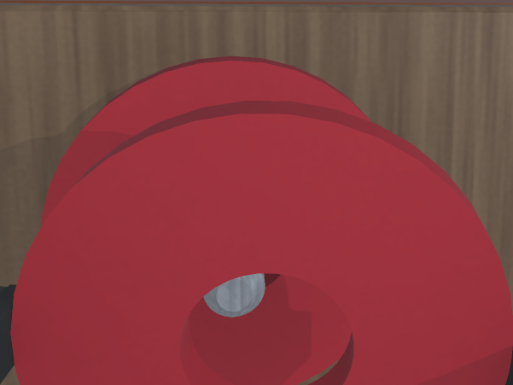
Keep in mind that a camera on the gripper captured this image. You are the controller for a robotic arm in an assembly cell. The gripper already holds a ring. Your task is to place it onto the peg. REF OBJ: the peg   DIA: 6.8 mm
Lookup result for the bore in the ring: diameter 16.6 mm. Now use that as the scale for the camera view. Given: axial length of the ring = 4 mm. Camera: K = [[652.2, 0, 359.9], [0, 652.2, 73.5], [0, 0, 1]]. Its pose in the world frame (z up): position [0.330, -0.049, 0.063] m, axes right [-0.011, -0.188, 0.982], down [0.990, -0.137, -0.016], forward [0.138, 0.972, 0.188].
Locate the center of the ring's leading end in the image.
[271, 323]
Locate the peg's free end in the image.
[234, 295]
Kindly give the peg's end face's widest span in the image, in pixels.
36
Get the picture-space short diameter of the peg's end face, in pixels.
32
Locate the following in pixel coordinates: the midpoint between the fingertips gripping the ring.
[270, 334]
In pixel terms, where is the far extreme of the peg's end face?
[235, 311]
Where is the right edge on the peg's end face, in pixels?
[251, 293]
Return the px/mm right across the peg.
9.3
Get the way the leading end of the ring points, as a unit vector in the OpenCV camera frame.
[-0.04, -0.25, 0.97]
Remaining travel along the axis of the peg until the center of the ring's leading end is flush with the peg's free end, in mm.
6.1 mm
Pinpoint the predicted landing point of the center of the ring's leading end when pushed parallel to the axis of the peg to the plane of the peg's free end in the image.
[268, 293]
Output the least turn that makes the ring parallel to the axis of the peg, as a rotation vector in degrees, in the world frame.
[-8, 0, -5]
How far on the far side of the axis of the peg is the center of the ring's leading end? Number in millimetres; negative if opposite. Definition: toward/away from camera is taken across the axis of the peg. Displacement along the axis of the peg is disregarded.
0.2
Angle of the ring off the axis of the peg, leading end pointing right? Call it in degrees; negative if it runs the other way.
8
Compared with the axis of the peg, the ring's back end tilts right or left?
left
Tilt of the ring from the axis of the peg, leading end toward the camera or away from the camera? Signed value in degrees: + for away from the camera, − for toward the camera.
-4
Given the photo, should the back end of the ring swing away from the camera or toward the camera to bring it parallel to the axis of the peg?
toward
